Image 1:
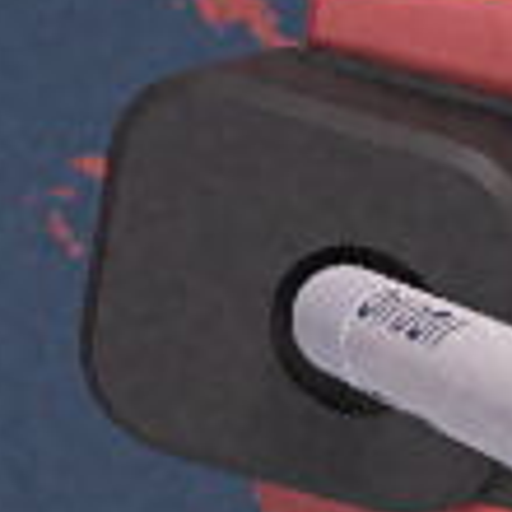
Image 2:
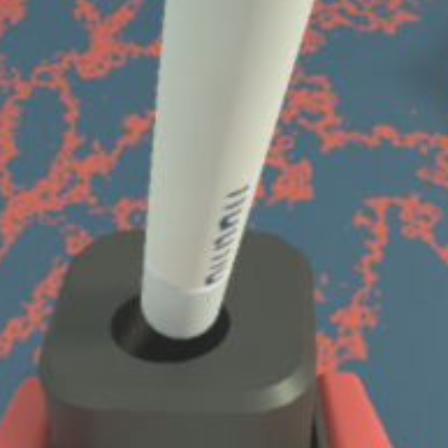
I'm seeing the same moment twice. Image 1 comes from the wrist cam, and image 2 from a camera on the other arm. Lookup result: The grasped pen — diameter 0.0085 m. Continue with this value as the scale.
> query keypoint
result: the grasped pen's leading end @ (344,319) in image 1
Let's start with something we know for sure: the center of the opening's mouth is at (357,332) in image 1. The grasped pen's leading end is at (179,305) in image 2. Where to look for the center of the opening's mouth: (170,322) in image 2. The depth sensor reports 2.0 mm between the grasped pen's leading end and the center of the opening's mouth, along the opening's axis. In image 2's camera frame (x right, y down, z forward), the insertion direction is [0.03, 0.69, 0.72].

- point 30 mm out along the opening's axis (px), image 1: (252,409)
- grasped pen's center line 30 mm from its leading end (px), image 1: (476,380)
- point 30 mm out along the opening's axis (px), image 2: (152,70)
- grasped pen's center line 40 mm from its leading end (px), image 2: (222,81)
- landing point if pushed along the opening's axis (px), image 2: (180,318)
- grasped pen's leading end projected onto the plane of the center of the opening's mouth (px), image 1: (350,315)
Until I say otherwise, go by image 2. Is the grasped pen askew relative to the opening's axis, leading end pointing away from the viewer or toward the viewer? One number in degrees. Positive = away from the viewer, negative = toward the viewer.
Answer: 30
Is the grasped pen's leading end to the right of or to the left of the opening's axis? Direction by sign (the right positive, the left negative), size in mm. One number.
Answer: 1.2
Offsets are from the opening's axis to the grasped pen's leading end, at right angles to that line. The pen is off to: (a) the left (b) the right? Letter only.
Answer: b
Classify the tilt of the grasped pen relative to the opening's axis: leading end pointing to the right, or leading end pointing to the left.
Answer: left
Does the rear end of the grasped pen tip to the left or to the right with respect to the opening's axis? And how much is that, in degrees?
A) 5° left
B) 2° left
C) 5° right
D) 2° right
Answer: C
